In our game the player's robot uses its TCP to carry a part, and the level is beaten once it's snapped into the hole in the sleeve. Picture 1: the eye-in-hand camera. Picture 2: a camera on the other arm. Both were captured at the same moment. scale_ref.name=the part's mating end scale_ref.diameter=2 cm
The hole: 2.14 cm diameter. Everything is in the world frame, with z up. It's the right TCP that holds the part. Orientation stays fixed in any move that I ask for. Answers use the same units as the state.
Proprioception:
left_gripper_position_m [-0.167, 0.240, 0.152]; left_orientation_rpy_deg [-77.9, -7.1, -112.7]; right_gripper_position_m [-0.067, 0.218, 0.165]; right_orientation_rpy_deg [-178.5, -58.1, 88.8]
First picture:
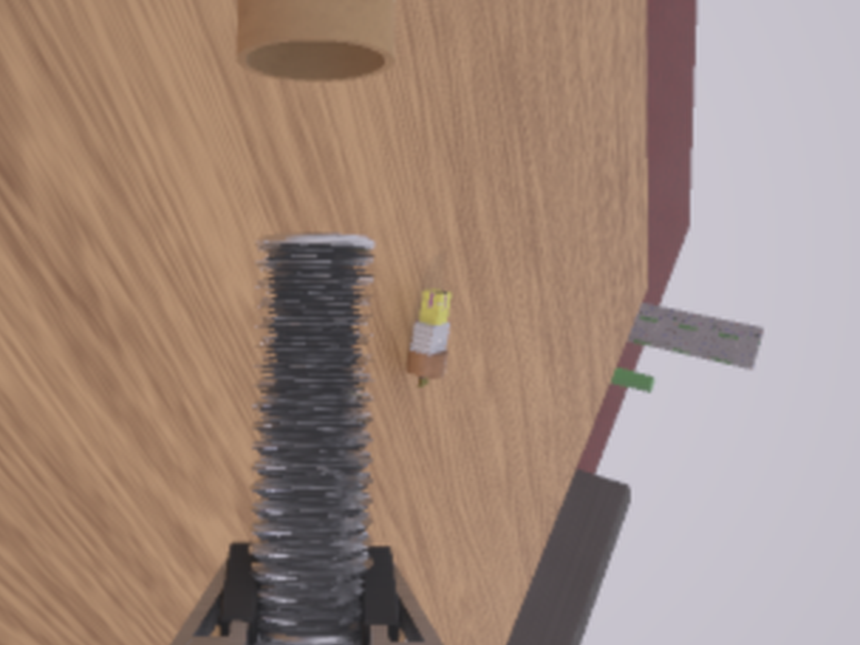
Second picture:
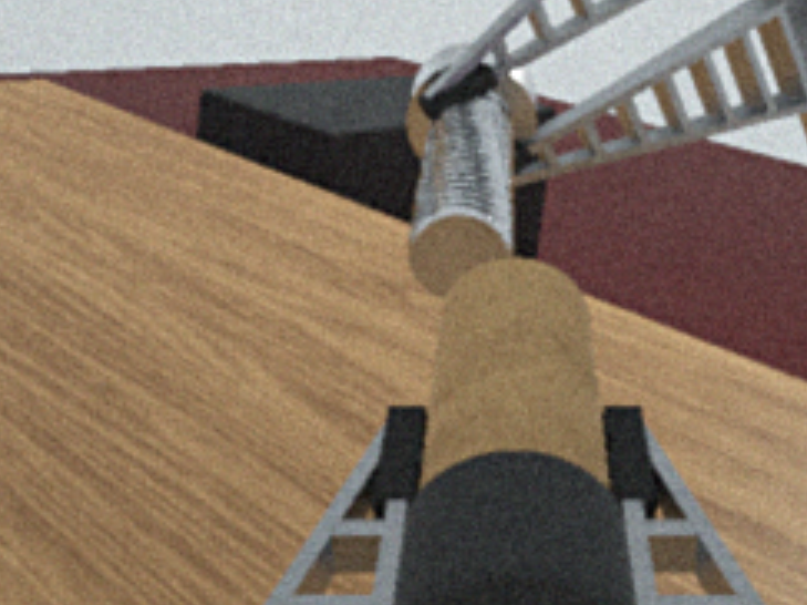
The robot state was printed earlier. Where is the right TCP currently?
[-0.067, 0.218, 0.165]
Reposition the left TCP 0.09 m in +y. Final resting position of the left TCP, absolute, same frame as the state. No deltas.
[-0.167, 0.330, 0.152]
